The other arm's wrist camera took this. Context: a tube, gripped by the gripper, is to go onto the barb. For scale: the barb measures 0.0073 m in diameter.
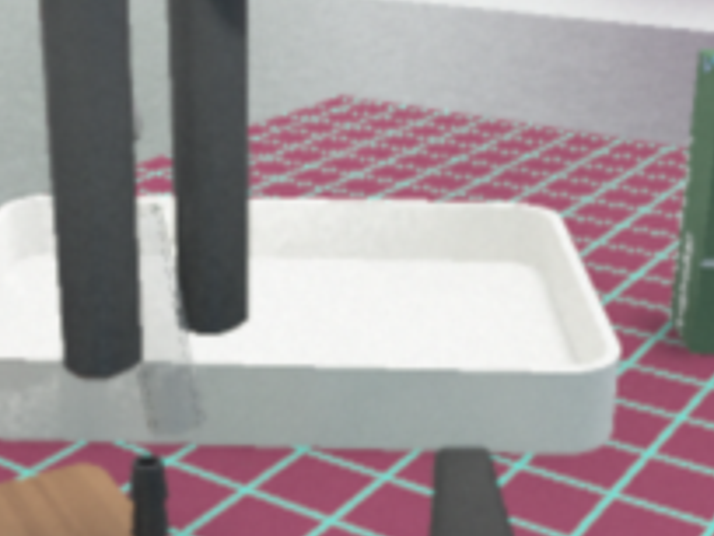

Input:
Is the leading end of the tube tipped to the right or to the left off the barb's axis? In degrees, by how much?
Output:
9.2 deg right

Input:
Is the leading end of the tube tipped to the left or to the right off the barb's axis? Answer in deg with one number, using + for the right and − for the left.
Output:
9.2

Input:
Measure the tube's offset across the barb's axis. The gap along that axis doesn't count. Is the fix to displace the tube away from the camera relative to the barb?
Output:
Yes

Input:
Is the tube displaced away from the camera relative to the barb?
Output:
No
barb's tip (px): (147, 461)
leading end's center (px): (177, 424)
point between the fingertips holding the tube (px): (160, 345)
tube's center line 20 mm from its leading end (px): (154, 317)
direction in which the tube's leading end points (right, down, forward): [0.17, 0.95, 0.27]
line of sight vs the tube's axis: 68.2 deg
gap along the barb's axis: 8 mm
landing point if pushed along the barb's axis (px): (178, 465)
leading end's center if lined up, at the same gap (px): (145, 420)
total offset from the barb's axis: 6 mm
